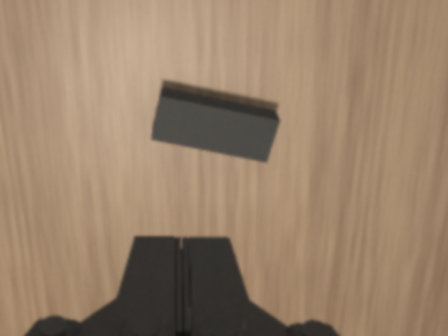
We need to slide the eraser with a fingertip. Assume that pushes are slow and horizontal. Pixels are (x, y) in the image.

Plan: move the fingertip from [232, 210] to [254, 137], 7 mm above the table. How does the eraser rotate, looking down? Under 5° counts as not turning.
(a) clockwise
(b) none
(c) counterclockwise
c
